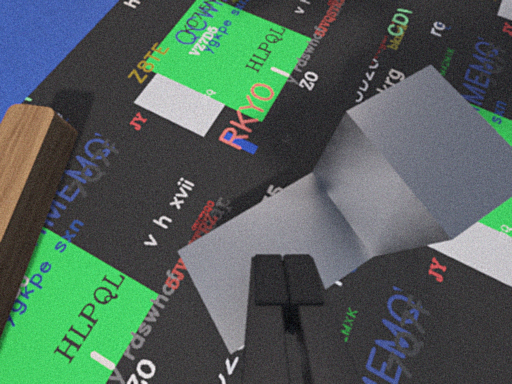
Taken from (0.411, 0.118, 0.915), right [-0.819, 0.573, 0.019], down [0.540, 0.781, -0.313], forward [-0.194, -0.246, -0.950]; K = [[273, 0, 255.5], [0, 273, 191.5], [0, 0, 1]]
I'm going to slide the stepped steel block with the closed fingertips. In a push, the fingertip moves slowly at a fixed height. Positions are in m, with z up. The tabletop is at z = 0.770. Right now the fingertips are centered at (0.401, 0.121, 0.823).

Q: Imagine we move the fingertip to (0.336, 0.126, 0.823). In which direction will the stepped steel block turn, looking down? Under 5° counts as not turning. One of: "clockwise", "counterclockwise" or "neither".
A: counterclockwise

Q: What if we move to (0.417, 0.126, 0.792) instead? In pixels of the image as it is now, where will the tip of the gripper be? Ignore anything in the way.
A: (248, 306)

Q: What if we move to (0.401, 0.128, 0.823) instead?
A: (294, 287)

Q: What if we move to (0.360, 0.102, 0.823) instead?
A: (338, 159)

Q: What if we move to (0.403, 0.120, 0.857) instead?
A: (285, 265)

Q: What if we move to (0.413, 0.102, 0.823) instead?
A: (216, 243)

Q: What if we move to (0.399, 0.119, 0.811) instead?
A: (278, 265)

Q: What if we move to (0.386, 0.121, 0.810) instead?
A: (308, 249)
